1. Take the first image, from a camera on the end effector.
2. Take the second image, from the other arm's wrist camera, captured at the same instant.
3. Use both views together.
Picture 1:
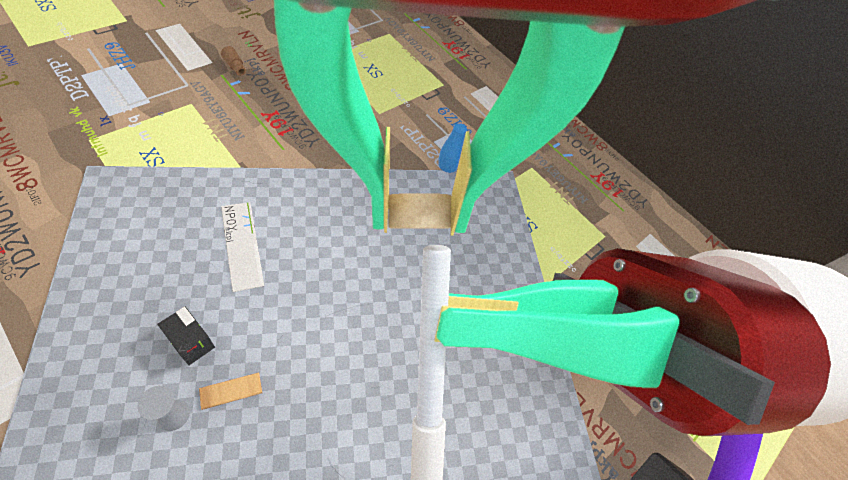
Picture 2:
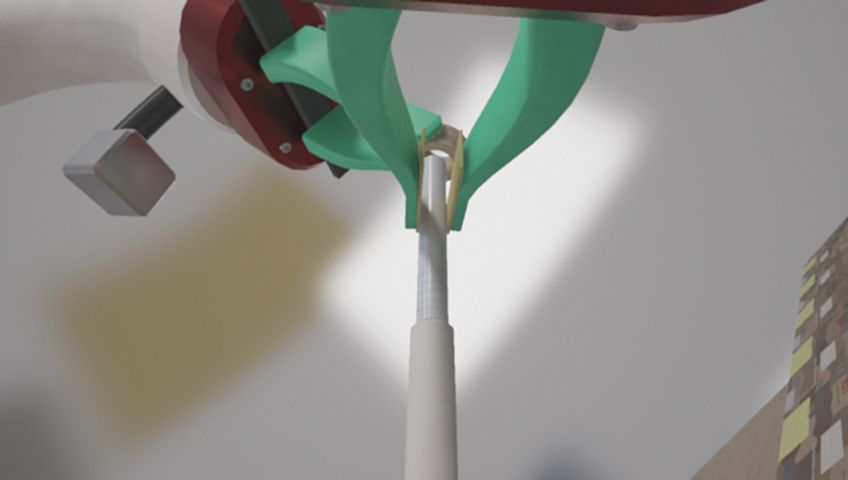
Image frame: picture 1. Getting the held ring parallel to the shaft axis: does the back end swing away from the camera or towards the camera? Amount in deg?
11.5 degrees towards

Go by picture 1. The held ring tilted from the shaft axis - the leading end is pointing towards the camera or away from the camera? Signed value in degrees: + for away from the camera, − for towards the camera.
-11.5

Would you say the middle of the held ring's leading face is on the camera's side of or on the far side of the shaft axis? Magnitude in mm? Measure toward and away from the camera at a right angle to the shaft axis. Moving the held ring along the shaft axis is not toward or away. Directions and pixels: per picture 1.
0.3 mm to the camera's side

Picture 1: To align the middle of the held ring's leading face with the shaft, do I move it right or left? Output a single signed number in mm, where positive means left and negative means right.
-5.4

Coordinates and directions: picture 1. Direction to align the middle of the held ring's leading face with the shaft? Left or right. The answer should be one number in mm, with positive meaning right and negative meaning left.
5.4

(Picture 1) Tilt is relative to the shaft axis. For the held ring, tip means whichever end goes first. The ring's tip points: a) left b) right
b
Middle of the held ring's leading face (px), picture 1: (419, 228)
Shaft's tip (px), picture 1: (437, 247)
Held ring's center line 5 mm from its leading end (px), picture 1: (419, 211)
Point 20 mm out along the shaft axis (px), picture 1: (440, 180)
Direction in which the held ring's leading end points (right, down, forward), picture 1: [0.00, 1.00, 0.05]
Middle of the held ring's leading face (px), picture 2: (436, 163)
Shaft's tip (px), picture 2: (433, 163)
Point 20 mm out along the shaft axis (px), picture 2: (433, 124)
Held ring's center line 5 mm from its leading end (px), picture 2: (439, 153)
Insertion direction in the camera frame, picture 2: [-0.02, 0.79, -0.61]
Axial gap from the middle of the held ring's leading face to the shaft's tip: 5.9 mm
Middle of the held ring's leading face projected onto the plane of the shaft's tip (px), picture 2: (436, 175)
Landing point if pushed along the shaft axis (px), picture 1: (418, 247)

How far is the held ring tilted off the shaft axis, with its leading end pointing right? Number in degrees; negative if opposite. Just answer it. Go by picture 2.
-11.7

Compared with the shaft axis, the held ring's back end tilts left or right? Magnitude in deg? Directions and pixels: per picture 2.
11.7 degrees right
